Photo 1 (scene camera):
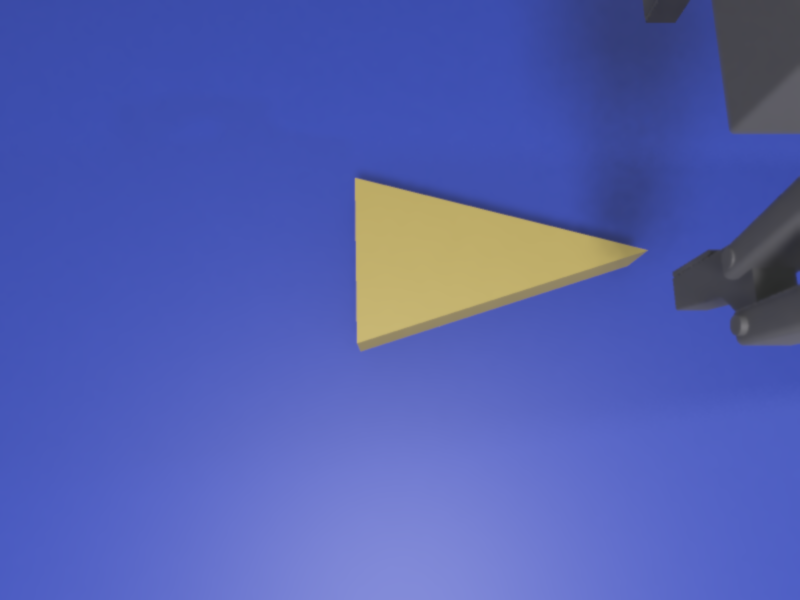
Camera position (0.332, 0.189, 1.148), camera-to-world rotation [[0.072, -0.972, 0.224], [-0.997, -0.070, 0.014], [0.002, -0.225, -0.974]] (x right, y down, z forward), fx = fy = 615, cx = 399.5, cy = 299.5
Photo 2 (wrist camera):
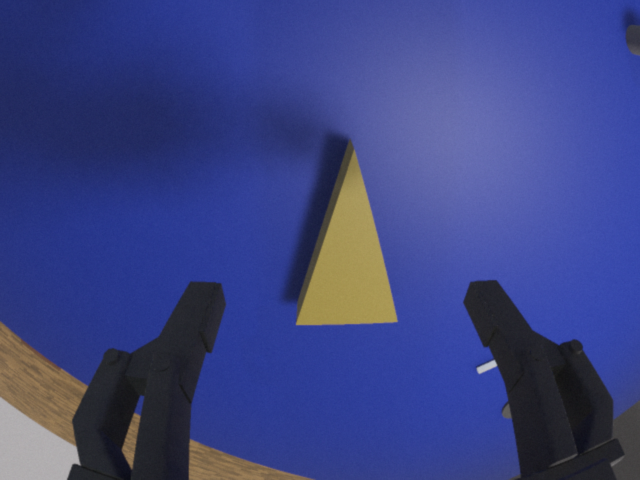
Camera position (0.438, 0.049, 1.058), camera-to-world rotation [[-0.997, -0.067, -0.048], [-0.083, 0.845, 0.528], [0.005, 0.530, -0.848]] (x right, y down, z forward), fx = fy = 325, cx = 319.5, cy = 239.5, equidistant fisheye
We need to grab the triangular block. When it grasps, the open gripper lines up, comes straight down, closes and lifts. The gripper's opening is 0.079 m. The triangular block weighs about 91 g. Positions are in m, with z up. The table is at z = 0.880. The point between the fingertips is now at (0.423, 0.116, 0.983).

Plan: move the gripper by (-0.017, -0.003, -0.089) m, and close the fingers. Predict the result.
It's held firmly, and lifts cleanly.
